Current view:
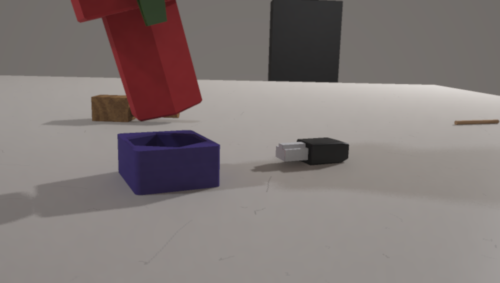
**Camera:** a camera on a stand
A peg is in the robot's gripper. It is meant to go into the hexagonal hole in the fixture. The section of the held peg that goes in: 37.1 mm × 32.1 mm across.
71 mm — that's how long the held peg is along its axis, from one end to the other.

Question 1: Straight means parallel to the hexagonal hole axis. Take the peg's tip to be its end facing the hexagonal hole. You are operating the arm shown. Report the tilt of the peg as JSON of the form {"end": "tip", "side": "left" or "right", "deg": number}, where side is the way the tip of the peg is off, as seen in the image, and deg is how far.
{"end": "tip", "side": "right", "deg": 15}
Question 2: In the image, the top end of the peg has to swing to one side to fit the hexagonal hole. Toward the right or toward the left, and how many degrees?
Toward the right, 15°
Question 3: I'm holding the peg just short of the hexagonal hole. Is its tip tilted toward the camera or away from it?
Away from the camera.
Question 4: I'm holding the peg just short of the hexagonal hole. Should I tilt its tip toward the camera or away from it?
Toward the camera.
